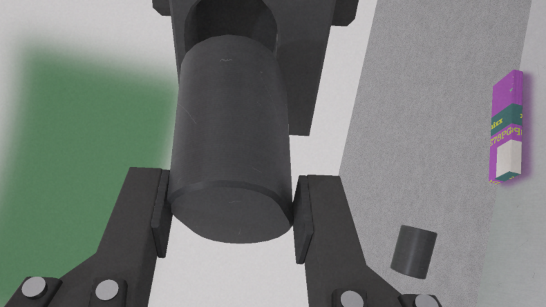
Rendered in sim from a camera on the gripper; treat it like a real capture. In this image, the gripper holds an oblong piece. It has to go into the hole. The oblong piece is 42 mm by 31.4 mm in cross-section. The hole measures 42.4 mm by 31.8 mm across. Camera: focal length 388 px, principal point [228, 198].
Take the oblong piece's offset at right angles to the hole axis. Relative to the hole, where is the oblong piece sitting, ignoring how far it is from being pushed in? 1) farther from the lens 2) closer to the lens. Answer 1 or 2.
1
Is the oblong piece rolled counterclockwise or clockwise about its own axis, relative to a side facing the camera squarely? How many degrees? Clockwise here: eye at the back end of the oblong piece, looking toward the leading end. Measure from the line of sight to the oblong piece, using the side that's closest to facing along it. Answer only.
21 degrees counterclockwise
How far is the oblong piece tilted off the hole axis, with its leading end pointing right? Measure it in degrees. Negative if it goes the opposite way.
-6
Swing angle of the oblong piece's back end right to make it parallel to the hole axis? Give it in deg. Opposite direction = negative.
-6
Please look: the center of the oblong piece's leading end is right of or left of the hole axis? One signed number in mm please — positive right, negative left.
3.0
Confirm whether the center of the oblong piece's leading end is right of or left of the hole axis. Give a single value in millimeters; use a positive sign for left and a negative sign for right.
-3.0
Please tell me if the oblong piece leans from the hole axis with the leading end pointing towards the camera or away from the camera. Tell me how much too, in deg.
14 degrees towards
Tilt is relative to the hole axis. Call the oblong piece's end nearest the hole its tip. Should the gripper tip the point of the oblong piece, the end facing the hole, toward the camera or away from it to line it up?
Away from it
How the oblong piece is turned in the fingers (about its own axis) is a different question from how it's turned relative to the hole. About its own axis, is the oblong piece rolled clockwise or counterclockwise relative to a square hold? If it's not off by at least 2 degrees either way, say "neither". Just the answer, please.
Counterclockwise
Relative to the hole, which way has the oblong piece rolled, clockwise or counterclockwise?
Counterclockwise
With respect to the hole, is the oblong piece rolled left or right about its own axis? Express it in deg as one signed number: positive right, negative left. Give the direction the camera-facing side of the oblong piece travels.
-20
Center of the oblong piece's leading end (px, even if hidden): [235, 83]
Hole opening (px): [231, 52]
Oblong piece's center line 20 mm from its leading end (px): [234, 132]
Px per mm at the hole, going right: 2.8
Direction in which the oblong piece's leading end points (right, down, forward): [0.02, -0.90, 0.44]
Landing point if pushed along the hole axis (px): [239, 58]
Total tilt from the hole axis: 15 degrees
